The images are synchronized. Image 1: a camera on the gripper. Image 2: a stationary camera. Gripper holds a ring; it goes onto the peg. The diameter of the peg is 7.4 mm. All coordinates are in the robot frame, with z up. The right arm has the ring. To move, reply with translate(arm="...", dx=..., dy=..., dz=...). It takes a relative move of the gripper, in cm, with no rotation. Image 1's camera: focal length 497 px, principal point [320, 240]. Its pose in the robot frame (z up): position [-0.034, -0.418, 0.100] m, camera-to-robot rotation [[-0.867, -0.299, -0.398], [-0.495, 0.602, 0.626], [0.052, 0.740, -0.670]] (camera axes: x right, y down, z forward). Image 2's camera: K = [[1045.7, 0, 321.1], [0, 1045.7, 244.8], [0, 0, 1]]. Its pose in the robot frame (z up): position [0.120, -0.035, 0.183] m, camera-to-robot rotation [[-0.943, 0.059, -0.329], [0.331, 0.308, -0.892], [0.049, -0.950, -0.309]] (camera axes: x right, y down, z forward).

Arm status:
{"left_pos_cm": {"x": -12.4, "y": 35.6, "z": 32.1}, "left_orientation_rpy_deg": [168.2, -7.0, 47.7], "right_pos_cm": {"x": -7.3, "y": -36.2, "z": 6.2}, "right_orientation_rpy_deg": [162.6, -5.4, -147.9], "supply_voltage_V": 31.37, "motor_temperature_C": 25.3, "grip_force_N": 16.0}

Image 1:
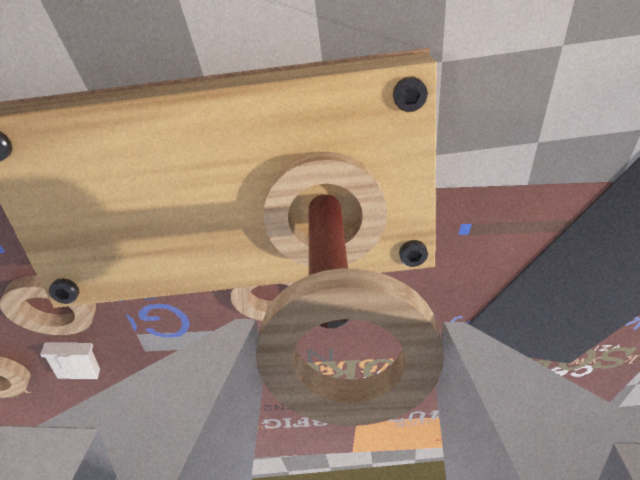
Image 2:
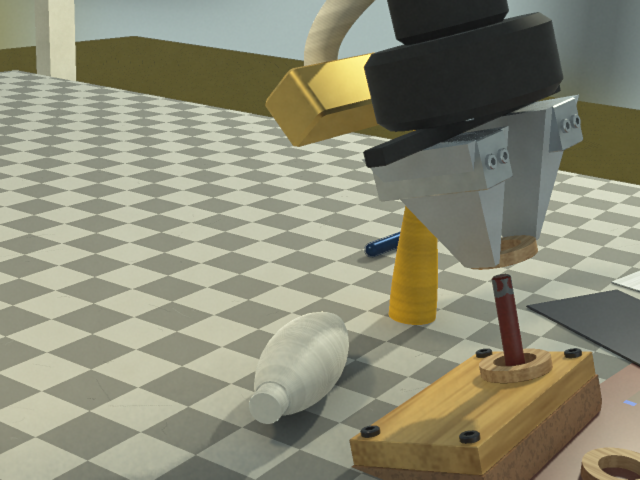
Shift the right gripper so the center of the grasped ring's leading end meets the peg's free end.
translate(arm="right", dx=0.1, dy=0.3, dz=-0.6)
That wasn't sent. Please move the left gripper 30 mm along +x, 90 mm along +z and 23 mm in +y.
translate(arm="left", dx=3.0, dy=2.3, dz=9.0)
